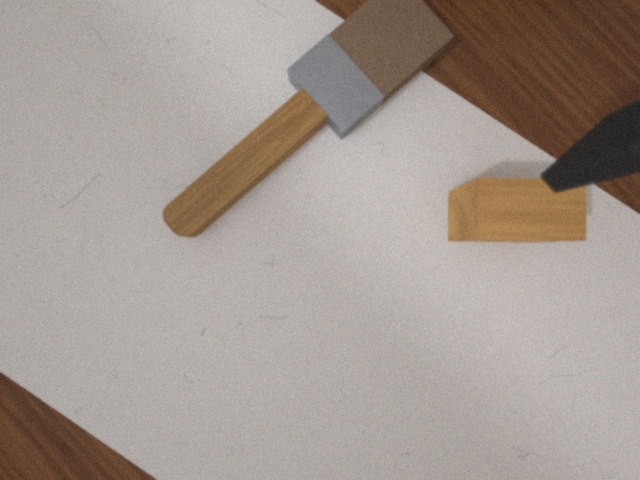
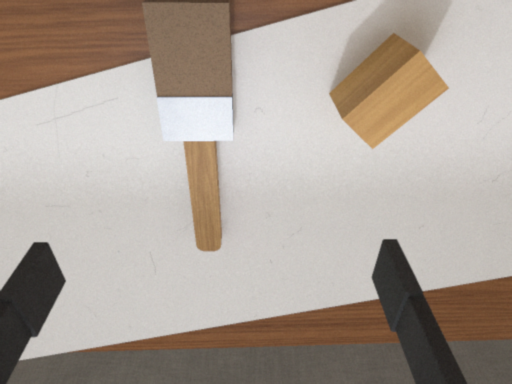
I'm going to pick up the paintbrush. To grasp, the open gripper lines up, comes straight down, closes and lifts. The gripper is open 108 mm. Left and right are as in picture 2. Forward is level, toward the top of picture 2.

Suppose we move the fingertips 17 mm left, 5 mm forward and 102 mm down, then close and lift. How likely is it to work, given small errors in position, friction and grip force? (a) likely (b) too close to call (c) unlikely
b
